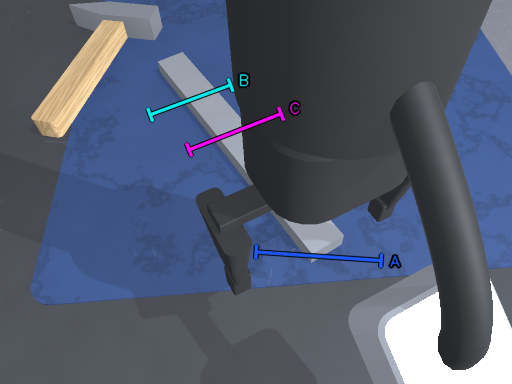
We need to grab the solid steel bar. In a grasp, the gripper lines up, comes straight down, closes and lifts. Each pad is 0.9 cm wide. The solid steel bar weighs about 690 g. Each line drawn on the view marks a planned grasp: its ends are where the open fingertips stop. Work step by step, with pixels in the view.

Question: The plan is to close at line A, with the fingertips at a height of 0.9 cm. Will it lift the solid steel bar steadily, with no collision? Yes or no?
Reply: Open fingertips: [256, 251] and [381, 260]
Way in: clear.
The fingers overlap it by 0.4 cm from their tips.
They meet a corner or a slope.
That's too steep for friction to hold.
Answer: No
